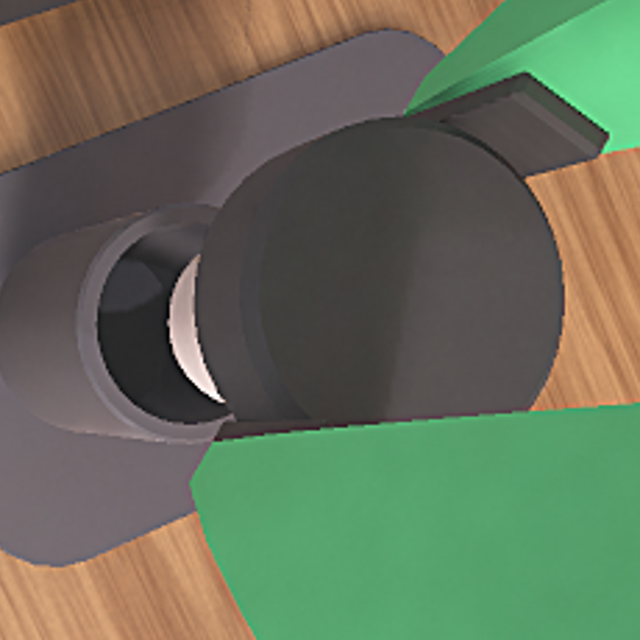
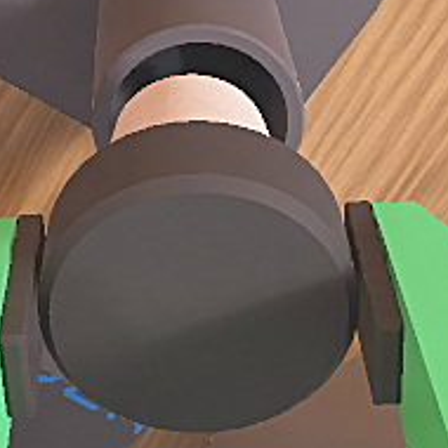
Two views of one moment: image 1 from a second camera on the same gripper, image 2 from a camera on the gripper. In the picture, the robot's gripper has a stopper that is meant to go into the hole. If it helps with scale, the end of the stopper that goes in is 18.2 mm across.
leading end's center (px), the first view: (248, 322)
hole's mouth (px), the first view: (191, 323)
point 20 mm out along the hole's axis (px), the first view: (300, 315)
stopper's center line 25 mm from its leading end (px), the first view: (406, 295)
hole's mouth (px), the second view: (198, 123)
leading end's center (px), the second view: (190, 142)
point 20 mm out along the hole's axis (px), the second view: (210, 232)
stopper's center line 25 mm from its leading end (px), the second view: (198, 310)
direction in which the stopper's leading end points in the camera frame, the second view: [0.02, -0.39, 0.92]
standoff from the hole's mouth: 7.0 mm
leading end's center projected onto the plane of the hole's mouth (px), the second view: (186, 108)
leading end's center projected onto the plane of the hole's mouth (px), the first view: (213, 324)

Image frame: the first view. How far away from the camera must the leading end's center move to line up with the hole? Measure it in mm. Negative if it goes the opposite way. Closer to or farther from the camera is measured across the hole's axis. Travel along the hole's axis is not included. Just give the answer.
-2.2

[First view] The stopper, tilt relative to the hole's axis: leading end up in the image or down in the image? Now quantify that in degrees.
down, 2°

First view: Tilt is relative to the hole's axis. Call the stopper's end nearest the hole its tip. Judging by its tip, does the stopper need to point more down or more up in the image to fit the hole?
up

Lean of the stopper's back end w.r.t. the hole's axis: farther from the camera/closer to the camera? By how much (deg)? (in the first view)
closer, 1°

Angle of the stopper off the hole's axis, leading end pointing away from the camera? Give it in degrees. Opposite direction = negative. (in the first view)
+1

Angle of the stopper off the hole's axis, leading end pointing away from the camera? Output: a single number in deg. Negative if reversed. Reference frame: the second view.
-2

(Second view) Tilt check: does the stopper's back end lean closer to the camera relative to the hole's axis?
no
